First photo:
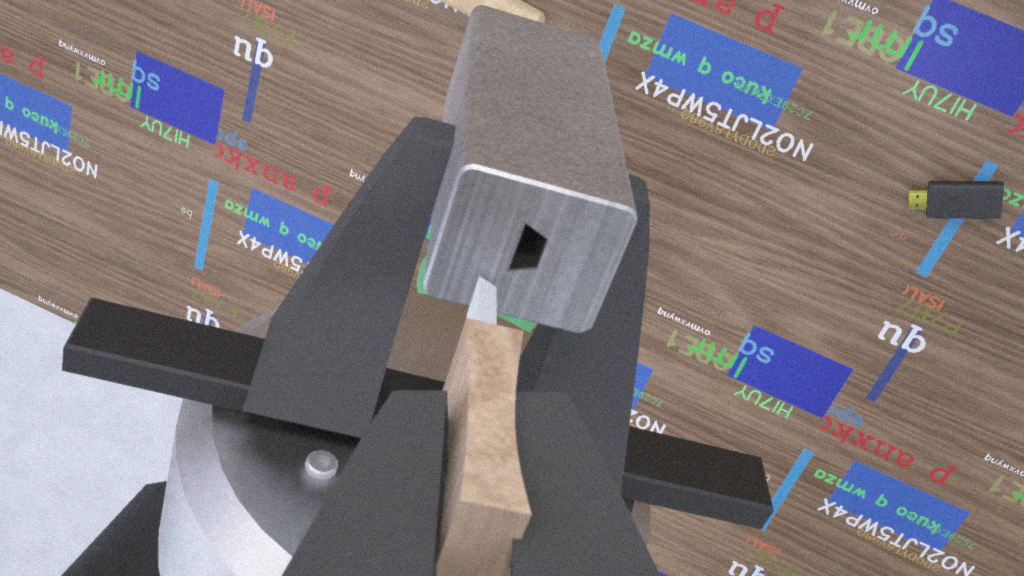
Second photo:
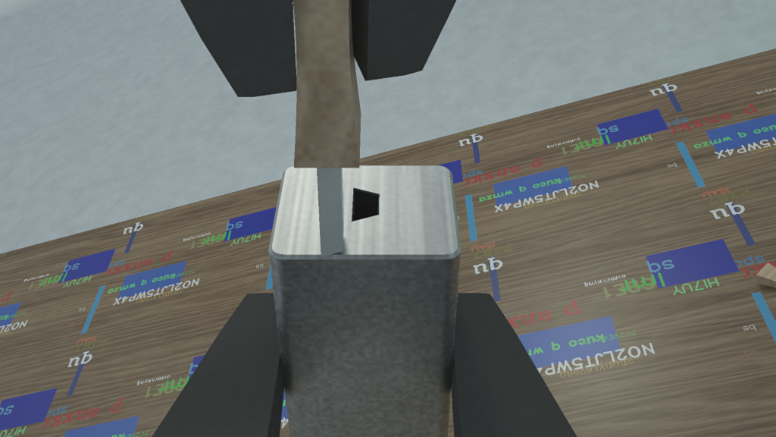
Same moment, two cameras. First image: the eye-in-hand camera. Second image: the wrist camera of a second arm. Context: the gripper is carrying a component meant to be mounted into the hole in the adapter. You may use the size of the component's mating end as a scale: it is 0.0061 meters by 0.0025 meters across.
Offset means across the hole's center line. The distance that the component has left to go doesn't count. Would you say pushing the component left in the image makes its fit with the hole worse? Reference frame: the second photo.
Yes
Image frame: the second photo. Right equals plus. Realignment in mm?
4.2 mm
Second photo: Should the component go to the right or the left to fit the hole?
It should go to the right.
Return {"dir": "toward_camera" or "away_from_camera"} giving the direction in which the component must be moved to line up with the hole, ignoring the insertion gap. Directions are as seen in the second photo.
{"dir": "away_from_camera"}
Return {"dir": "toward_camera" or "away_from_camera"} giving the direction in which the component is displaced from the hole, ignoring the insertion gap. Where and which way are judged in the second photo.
{"dir": "toward_camera"}
